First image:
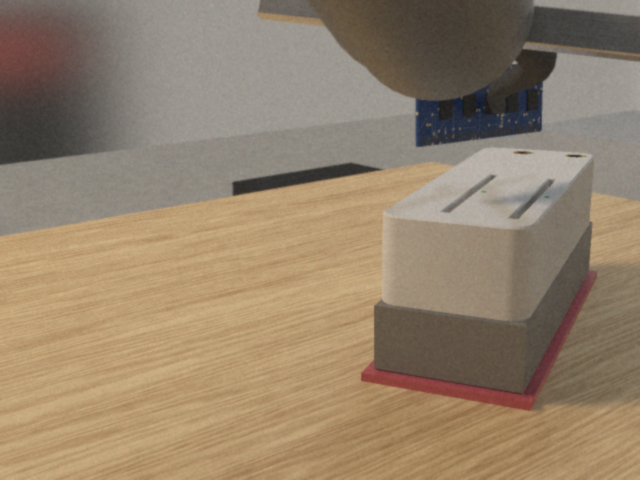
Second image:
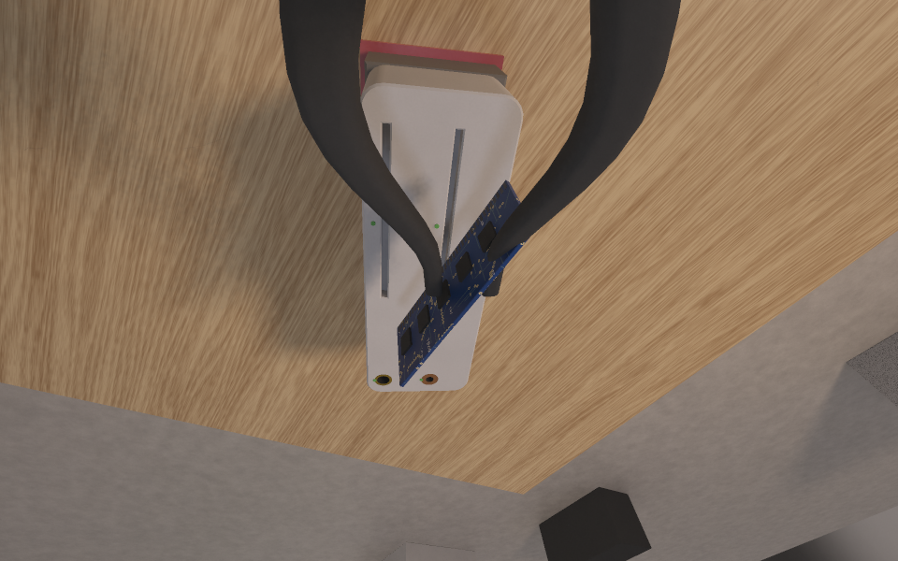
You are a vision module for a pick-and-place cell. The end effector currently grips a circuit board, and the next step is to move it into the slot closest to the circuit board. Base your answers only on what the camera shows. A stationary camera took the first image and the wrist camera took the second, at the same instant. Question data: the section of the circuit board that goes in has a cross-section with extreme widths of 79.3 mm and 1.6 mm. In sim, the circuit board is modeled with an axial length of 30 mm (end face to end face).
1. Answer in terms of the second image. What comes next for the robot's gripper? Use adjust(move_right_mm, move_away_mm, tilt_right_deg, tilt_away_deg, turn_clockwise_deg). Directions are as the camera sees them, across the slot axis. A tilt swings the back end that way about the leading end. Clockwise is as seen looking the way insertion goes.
adjust(3.6, -3.4, -2, -3, -26)
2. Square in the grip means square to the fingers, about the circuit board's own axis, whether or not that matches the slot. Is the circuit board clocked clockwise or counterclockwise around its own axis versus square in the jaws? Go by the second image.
clockwise
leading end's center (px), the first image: [482, 138]
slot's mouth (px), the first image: [472, 191]
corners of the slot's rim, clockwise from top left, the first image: [441, 211], [491, 173], [497, 174], [448, 212]
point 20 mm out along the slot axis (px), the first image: [473, 144]
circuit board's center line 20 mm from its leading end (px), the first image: [483, 90]
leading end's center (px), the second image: [445, 263]
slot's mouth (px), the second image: [448, 226]
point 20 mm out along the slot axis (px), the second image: [453, 252]
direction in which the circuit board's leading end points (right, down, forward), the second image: [-0.13, -0.64, 0.75]
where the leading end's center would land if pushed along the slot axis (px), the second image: [441, 234]
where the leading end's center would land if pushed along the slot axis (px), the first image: [480, 189]
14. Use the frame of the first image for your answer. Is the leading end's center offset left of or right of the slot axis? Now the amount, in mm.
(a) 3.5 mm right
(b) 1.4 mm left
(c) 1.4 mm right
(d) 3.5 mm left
a
